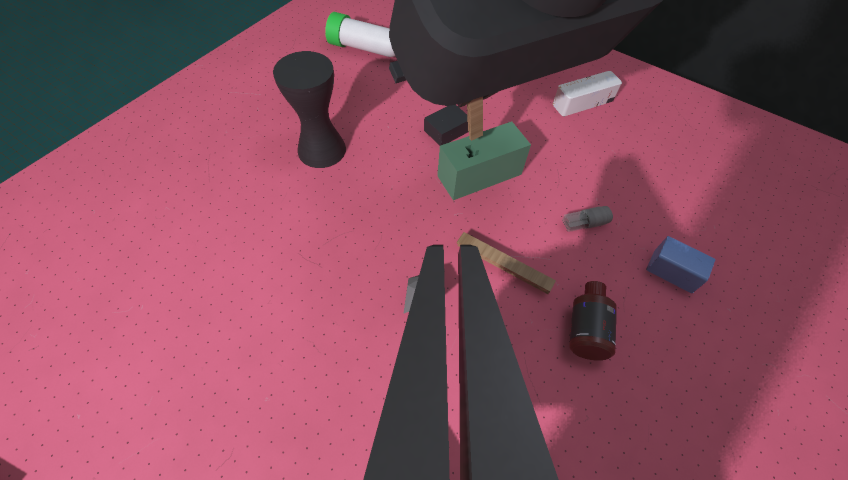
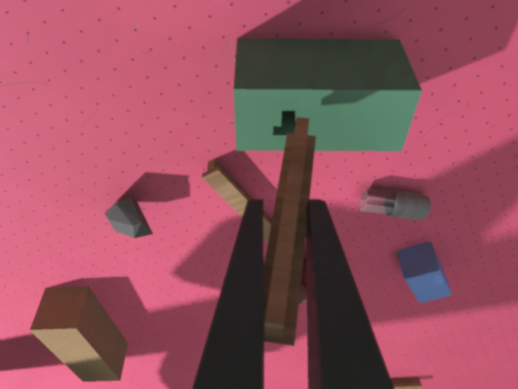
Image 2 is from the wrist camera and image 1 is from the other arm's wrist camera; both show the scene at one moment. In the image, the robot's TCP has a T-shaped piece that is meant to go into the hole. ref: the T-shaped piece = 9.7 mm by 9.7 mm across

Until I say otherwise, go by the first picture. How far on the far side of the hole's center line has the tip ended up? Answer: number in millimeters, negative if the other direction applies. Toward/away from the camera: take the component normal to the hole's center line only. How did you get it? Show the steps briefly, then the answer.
The first picture: tip at (473,133), hole at (471,150)
The second picture: tip at (302,129), hole at (288,123)
Let g be the gap along the axis, d the offset away from the first picture's camera, and s the offset to the right in the first picture
s ≈ -0.5 mm
In the first picture it looks 12.2 mm out along the axis: 0.7 g + 0.72 d = 12.2
In the second picture it looks 2.4 mm out along the axis: 0.62 g - 0.58 d + 0.53 s = 2.4
Solving: g = 10.6 mm, d = 6.7 mm
=> 6.7

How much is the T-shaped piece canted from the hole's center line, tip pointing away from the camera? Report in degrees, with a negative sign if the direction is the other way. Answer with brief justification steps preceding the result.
If it were straight, the T-shaped piece would be seen about 46° from end-on
It's seen about 42° from end-on
Its tail end leans 46 - 42 = 4° towards the camera, so its tip points away from the camera
=> 4

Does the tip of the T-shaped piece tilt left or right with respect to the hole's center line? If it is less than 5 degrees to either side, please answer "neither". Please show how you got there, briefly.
Tip at (473,133)
30 mm back along its center line: (473,103)
If it were straight, that would be at (479,100)
The difference has a component of 5.7 px left
At about 1.5 px/mm, that's 5.7 / 1.5 = 3.8 mm
Its tail end leans asin(3.8 / 30) = 7° that way, so its tip points right
=> right
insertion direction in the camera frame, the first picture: [-0.03, 0.53, 0.85]
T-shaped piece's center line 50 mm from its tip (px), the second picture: (284,252)
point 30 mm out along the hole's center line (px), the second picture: (293,183)
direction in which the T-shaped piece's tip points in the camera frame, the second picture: [0.15, -0.73, 0.67]
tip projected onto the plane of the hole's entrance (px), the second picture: (300,110)
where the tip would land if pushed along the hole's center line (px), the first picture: (472,144)

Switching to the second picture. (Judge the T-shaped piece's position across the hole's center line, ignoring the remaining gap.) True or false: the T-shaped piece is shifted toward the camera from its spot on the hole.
True

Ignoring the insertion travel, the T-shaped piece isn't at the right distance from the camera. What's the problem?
It's too close to the camera.

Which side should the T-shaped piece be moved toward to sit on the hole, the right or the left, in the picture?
left

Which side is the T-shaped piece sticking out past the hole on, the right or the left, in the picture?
right
